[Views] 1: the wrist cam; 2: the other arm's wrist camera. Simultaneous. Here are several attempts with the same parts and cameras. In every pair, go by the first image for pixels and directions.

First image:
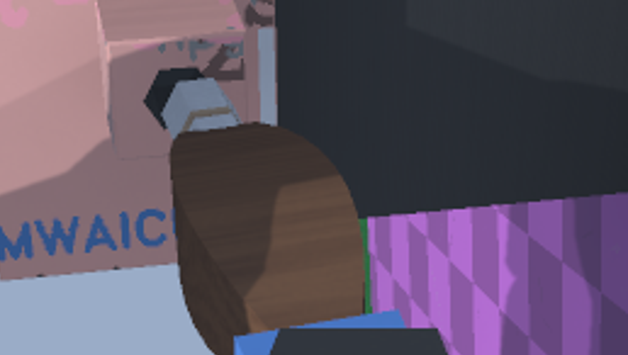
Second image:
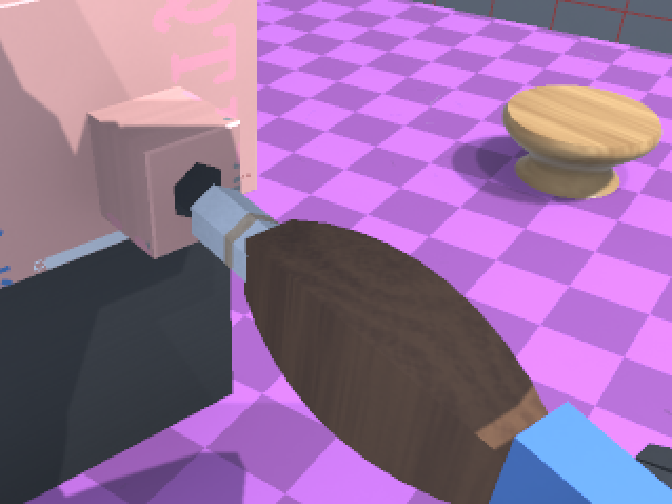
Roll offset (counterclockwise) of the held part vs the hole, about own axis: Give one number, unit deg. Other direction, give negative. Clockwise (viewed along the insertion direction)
+1

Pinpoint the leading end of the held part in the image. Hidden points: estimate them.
(196, 107)

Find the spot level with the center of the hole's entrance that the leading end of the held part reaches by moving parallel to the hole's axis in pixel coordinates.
(192, 96)

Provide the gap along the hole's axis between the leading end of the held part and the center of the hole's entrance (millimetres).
3 mm

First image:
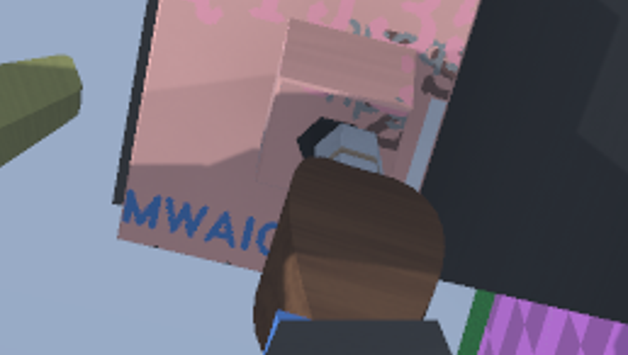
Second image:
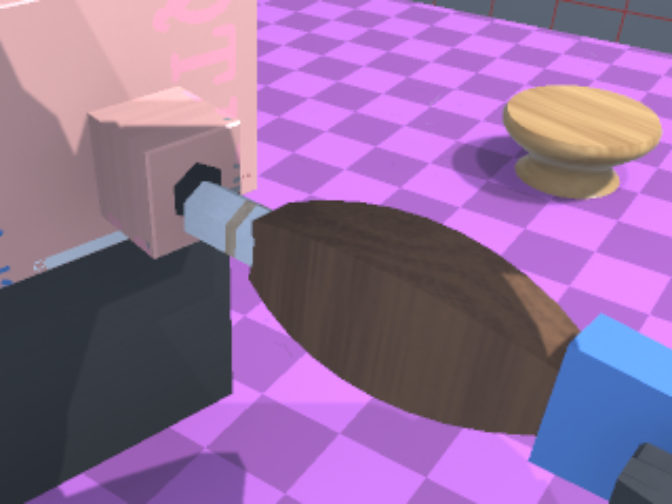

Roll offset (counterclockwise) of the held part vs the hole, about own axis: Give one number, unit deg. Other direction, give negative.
-4

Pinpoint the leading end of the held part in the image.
(349, 154)

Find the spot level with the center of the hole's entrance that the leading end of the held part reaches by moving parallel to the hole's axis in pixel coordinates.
(349, 151)

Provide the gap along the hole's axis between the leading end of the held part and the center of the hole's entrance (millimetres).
1 mm

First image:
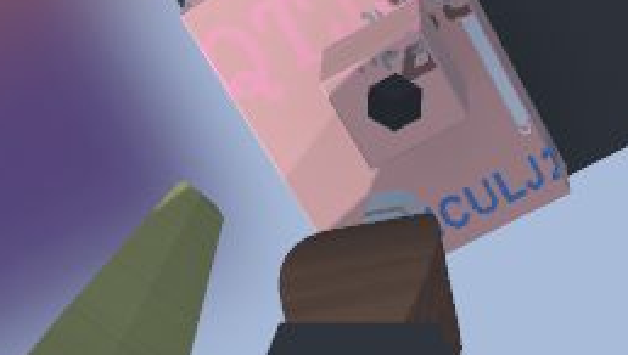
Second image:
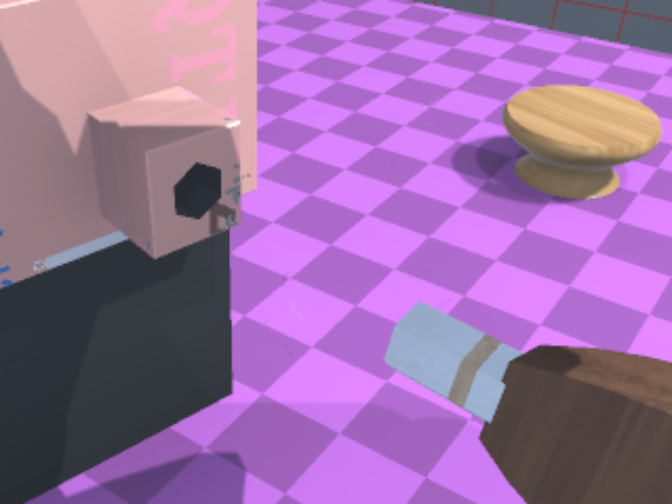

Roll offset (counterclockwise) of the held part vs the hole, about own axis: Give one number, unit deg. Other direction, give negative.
-17

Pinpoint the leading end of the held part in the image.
(393, 218)

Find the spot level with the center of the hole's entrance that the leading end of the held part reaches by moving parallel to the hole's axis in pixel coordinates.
(395, 103)

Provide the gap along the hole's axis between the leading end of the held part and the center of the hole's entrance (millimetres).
41 mm

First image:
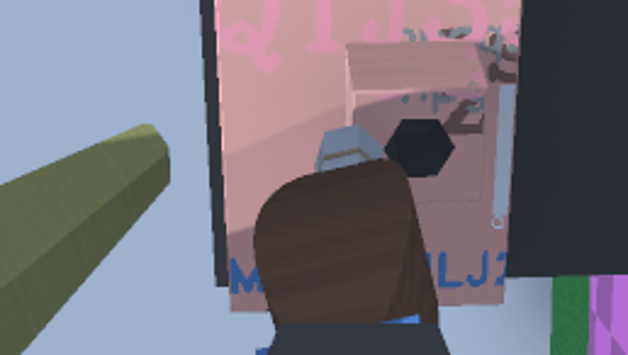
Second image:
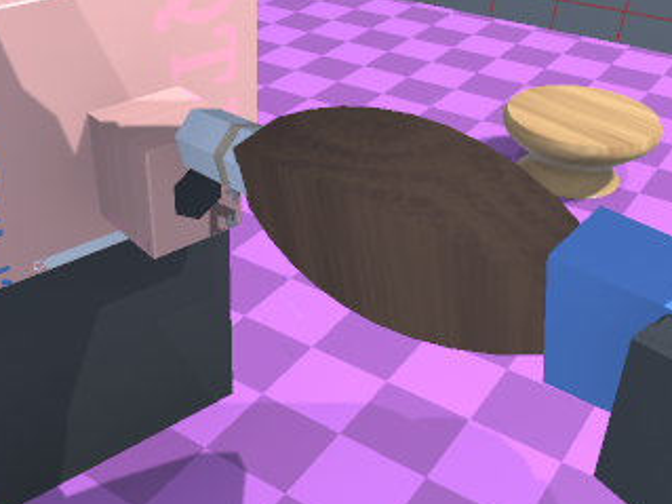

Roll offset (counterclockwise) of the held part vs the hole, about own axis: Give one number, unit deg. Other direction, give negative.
+14

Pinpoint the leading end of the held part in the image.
(349, 154)

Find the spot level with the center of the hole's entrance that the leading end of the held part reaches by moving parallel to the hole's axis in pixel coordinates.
(348, 150)

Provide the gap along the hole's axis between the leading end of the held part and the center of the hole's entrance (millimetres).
1 mm

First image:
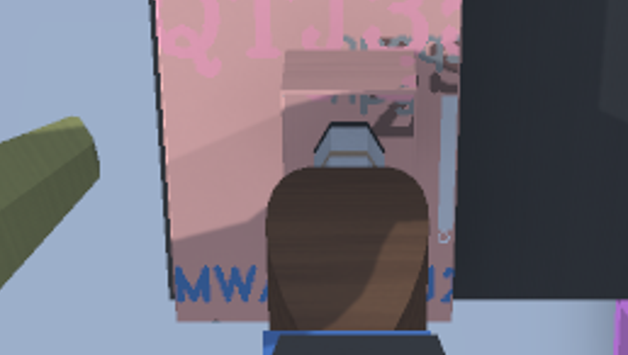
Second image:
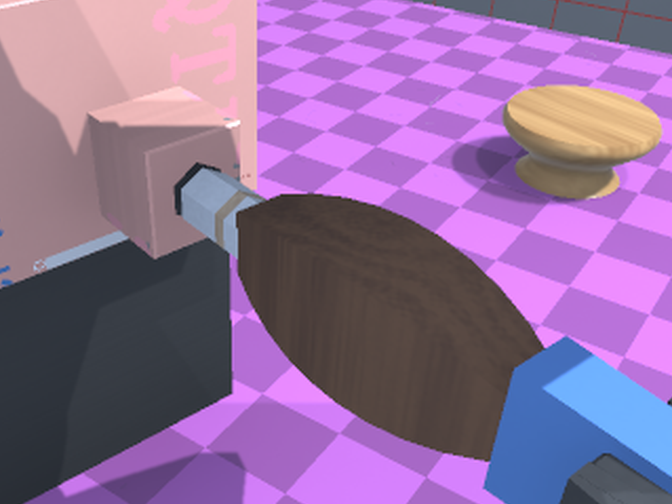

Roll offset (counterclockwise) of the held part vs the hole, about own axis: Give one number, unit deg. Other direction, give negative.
0

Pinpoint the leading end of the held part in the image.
(349, 154)

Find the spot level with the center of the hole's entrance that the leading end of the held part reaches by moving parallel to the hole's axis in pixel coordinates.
(349, 151)

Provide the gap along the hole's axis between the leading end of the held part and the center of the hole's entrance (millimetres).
1 mm

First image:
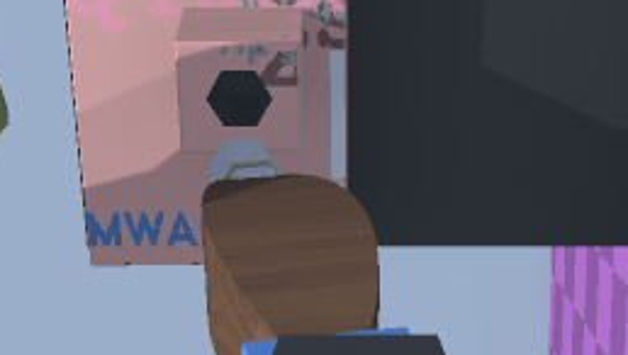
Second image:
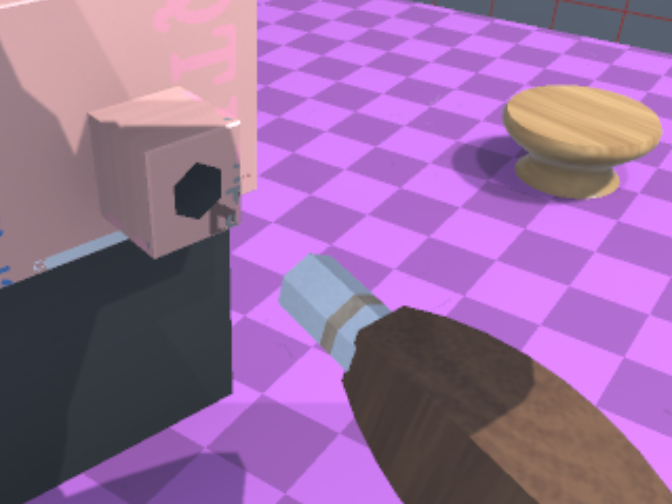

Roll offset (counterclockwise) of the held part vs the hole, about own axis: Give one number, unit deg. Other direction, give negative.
0

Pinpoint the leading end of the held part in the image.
(241, 167)

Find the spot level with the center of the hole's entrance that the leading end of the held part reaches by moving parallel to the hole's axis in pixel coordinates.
(251, 101)

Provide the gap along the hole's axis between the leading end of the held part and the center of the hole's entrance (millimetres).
24 mm
